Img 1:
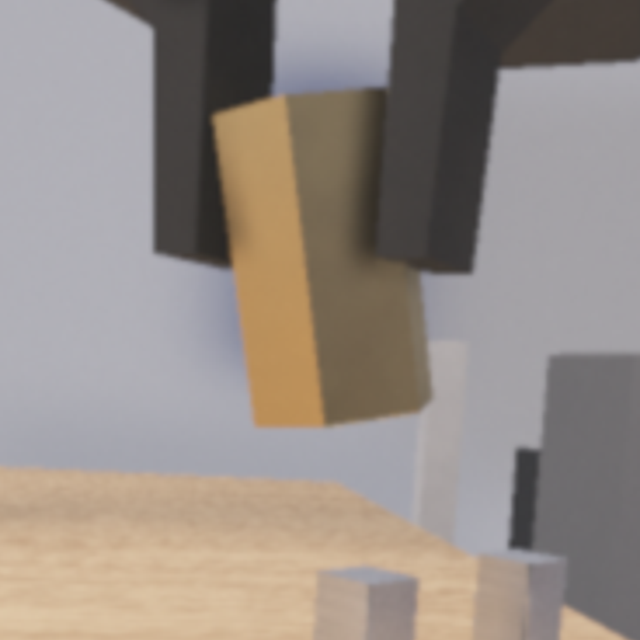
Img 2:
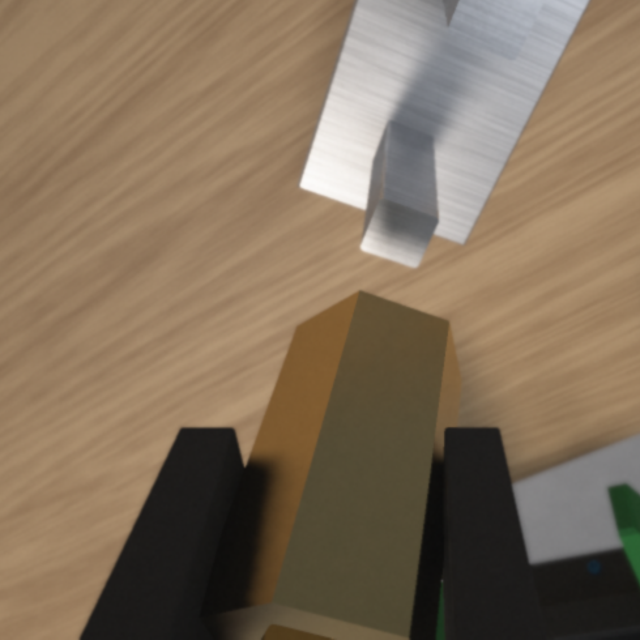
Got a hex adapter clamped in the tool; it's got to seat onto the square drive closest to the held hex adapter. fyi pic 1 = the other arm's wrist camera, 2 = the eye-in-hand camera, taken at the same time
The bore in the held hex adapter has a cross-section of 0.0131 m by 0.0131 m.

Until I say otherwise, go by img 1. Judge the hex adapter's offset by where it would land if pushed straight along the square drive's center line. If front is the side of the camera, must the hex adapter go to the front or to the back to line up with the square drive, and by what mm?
To the back, 6.6 mm.

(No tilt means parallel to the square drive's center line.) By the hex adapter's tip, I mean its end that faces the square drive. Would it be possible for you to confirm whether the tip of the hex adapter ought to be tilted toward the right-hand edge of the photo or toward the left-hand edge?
It ought to be tilted toward the left-hand edge.

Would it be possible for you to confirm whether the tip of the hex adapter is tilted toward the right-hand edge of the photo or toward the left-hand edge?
It is tilted toward the right-hand edge.

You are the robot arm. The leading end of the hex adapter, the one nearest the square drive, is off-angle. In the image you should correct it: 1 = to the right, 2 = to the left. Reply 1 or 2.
2

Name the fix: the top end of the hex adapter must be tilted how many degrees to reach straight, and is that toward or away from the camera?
5 degrees away from the camera

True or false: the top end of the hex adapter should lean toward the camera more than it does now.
False

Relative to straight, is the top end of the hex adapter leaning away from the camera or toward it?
It leans 5 degrees toward the camera.

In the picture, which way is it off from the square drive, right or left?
left

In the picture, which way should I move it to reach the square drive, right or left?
right

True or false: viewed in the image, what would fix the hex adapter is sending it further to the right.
True
